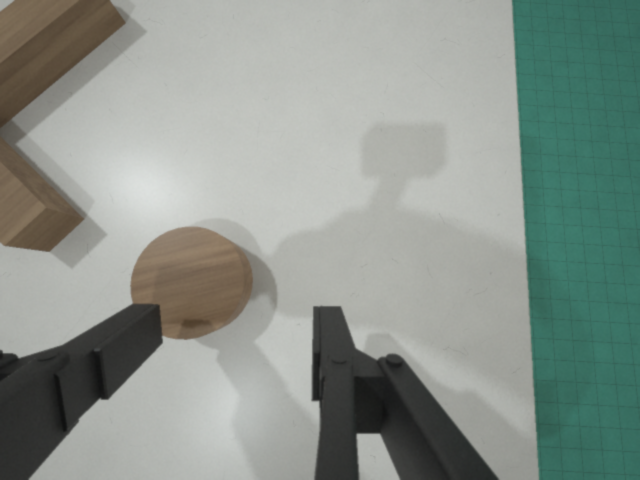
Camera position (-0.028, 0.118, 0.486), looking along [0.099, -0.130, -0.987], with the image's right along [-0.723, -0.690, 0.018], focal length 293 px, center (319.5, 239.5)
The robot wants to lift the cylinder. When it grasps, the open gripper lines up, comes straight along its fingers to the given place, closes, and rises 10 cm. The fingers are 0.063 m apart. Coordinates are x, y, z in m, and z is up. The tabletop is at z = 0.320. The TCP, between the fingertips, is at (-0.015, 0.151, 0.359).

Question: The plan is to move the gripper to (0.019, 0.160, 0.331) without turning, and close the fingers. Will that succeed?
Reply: Yes

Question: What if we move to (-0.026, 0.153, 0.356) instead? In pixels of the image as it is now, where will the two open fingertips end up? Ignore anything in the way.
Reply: (177, 344) and (326, 346)

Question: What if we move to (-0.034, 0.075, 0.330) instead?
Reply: (319, 236) and (434, 238)

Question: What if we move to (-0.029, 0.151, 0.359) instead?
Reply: (183, 346) and (335, 348)

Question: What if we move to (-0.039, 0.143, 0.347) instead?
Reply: (224, 344) and (363, 345)
